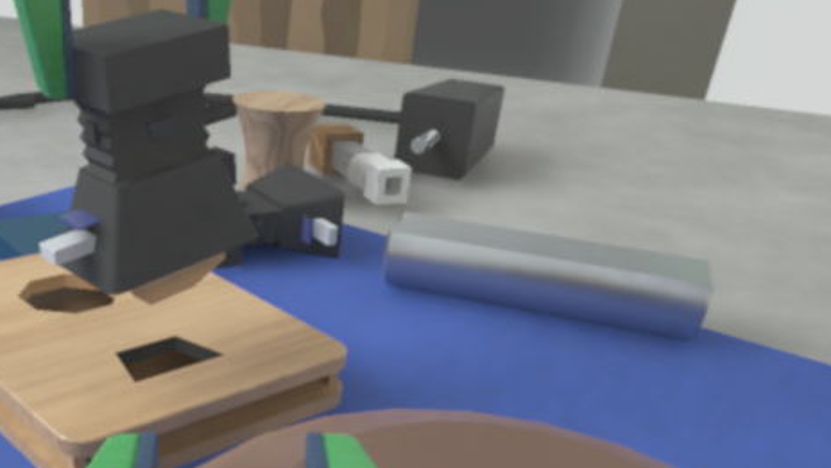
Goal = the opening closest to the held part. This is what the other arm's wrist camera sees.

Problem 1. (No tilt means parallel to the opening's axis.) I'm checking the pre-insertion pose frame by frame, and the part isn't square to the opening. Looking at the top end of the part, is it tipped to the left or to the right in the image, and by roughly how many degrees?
To the left, about 6°
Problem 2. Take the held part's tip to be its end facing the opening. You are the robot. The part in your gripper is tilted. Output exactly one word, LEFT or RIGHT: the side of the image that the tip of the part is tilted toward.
RIGHT
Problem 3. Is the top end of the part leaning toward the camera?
Yes
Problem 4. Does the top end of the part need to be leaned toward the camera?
No
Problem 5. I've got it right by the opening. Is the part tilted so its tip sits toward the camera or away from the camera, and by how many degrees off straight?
Tip away from the camera, 4°
